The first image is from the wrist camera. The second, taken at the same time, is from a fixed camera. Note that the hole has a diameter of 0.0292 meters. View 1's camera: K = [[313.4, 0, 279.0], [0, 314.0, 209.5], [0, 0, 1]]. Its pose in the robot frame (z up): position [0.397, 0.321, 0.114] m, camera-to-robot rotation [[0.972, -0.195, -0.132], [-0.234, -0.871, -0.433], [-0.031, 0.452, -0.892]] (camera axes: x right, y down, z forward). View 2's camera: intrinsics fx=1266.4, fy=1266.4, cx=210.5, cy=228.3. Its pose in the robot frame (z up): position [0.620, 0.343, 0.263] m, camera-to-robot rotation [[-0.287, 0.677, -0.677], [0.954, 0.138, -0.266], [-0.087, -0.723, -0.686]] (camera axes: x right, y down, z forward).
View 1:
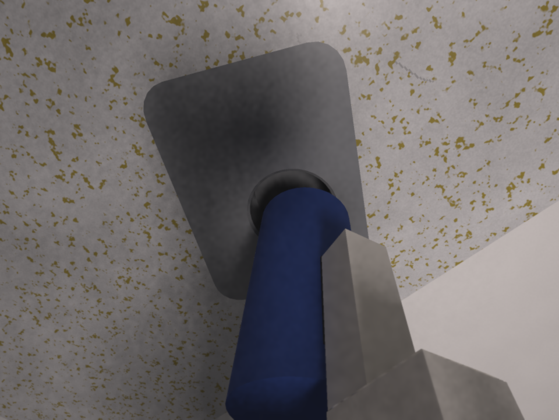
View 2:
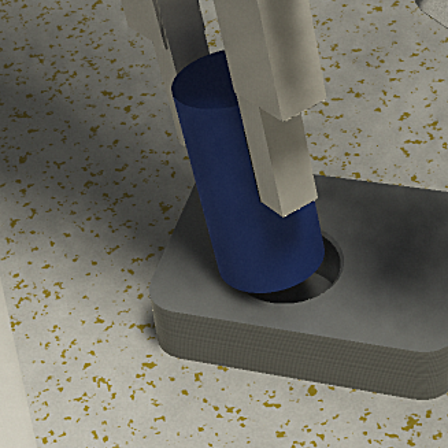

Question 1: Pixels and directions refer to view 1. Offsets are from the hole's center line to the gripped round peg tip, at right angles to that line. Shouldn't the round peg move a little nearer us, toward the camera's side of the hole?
Yes
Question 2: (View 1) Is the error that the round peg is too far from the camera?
Yes
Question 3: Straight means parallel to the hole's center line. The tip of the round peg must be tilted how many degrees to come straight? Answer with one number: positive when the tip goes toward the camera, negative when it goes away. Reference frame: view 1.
-10°
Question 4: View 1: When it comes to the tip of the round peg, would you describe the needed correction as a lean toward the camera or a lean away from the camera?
Away
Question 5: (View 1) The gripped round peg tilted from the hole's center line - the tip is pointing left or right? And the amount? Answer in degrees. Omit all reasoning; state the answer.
Right, 3°
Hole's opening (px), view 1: [292, 212]
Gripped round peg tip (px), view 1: [305, 224]
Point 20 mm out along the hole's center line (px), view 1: [292, 244]
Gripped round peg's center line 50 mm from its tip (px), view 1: [301, 379]
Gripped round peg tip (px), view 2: [271, 258]
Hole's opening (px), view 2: [286, 261]
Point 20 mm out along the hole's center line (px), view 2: [282, 207]
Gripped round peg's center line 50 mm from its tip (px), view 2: [234, 99]
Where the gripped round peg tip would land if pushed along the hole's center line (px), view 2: [272, 269]
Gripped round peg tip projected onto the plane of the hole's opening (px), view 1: [304, 217]
